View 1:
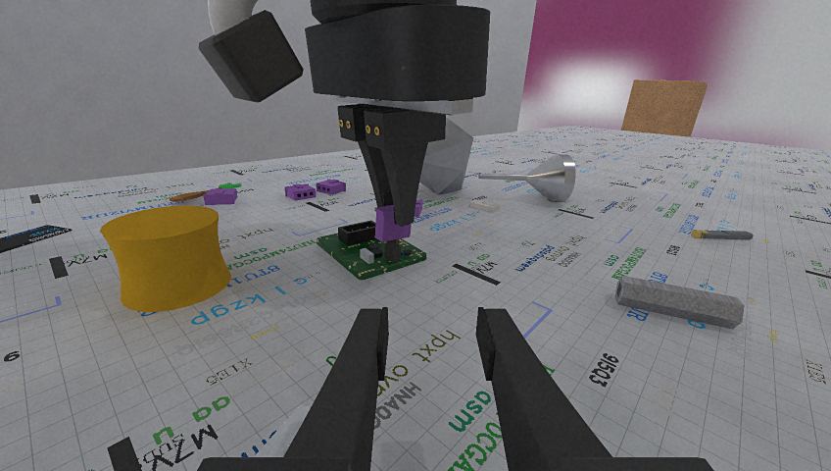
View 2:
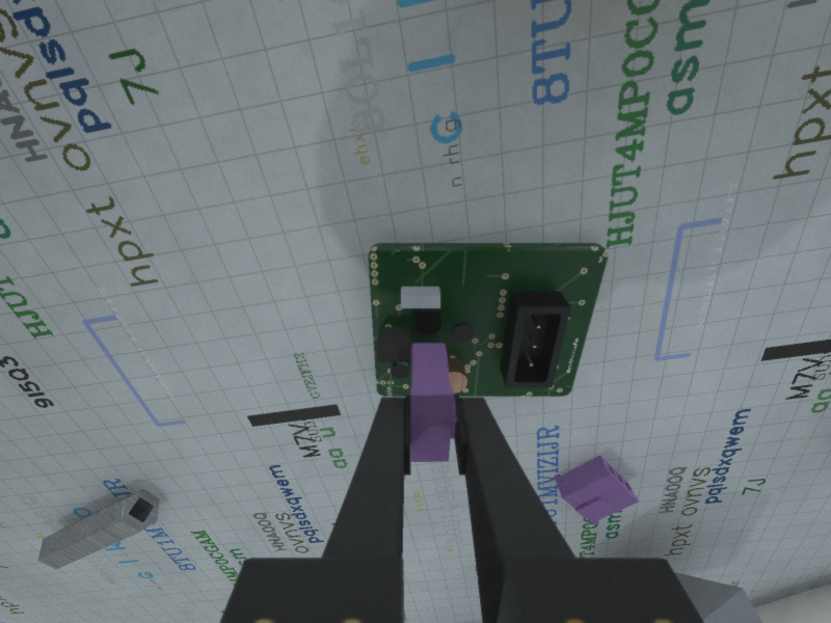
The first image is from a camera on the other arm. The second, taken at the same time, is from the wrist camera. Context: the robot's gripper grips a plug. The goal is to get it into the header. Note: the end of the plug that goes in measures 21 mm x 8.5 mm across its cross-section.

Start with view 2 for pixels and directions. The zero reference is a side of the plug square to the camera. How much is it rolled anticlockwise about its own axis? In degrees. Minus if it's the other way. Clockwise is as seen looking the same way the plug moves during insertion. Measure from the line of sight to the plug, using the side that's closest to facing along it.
-4

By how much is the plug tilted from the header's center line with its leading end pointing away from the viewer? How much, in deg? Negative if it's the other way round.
-4

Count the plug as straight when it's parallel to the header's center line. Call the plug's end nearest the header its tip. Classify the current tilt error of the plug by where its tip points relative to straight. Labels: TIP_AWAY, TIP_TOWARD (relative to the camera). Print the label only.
TIP_TOWARD
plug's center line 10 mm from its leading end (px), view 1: [393, 221]
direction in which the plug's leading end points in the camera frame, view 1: [-0.09, 0.94, 0.34]
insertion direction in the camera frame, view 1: [-0.04, 0.92, 0.39]
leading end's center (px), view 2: [427, 373]
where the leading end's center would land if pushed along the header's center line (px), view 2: [427, 371]
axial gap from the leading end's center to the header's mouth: 0.8 mm
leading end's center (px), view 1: [392, 237]
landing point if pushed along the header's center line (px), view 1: [392, 238]

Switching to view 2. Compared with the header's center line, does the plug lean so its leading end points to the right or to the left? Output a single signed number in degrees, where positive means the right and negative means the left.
1

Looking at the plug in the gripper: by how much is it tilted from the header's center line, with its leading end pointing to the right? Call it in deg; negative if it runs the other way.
1
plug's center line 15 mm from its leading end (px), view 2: [430, 417]
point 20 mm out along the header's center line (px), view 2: [562, 404]
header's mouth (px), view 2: [536, 350]

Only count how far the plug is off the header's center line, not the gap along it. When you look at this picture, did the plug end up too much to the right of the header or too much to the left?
left

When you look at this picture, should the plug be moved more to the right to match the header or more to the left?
right
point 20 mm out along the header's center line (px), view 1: [359, 197]
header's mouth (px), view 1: [359, 226]
